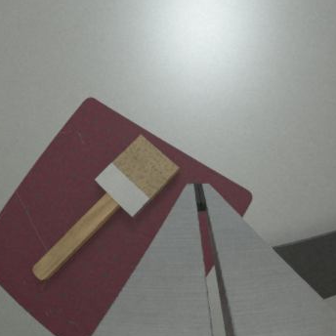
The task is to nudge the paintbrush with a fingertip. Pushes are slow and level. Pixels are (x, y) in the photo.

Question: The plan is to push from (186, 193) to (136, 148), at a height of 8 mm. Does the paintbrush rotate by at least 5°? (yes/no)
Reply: yes
